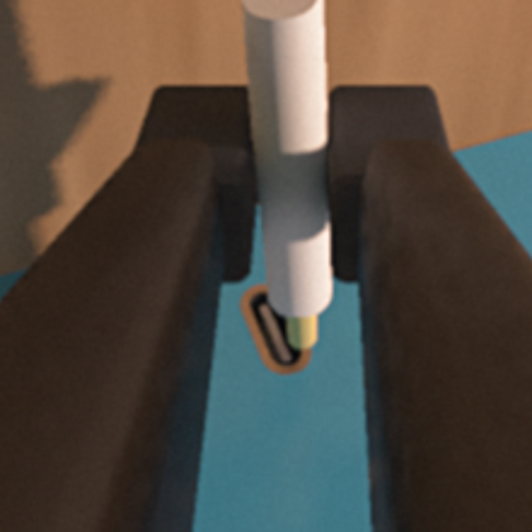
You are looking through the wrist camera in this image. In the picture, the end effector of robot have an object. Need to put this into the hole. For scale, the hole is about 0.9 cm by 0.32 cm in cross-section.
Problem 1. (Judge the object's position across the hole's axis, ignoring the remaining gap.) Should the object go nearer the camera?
No
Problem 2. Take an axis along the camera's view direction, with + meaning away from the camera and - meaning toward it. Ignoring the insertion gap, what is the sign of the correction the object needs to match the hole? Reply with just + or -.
+
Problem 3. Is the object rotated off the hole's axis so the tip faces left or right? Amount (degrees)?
Right, 5.0°
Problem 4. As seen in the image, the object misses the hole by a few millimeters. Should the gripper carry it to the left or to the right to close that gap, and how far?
To the left, 2.5 mm
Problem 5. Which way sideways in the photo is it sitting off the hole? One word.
right
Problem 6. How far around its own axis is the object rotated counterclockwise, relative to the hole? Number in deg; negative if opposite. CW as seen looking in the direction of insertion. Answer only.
-22.0
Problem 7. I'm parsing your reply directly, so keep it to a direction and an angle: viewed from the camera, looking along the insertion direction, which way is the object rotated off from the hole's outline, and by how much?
clockwise 22.0°
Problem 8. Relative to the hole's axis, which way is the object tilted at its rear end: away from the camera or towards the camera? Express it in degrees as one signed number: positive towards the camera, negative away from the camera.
1.2
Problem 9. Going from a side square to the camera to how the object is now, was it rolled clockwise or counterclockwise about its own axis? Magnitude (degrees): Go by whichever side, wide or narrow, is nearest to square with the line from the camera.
Clockwise, 3.5°
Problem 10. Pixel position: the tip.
(302, 310)
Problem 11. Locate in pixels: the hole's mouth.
(275, 328)
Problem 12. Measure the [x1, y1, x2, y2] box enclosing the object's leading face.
[288, 273, 316, 350]
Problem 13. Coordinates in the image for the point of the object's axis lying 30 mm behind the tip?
(288, 84)
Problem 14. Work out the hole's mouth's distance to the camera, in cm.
12.3 cm
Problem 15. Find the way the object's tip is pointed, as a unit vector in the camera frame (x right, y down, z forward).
[0.03, 0.74, 0.67]
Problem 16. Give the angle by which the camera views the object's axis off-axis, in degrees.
33.8°
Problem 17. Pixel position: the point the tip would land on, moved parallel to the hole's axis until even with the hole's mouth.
(298, 356)
